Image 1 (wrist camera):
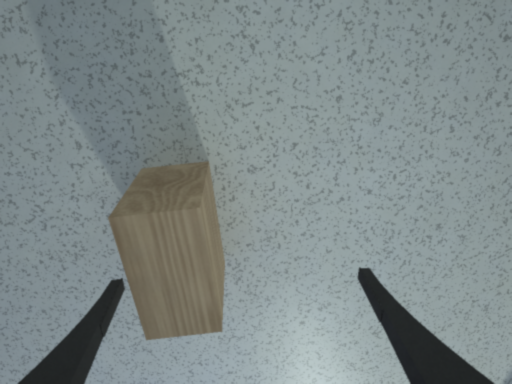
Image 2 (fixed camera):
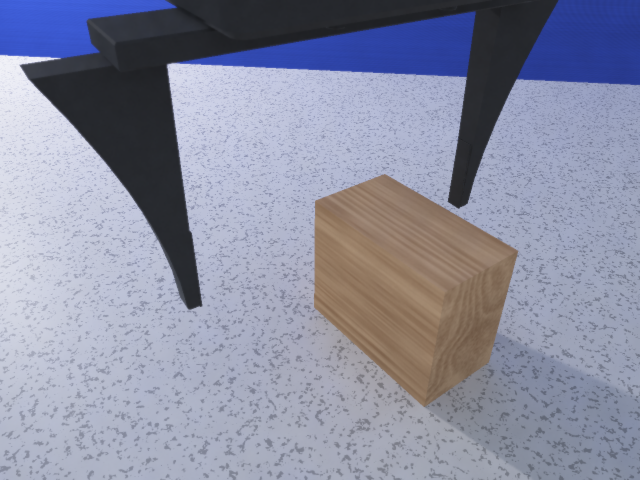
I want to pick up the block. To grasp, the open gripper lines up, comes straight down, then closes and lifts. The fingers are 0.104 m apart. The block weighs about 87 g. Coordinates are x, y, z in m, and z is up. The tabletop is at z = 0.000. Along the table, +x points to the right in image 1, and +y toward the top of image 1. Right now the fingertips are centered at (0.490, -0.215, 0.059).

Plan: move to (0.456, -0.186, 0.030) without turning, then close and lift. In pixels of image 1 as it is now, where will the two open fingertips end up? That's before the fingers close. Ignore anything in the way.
(58, 196) and (277, 189)

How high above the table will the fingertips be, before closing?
0.030 m

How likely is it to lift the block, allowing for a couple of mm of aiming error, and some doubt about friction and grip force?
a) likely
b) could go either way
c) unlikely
a
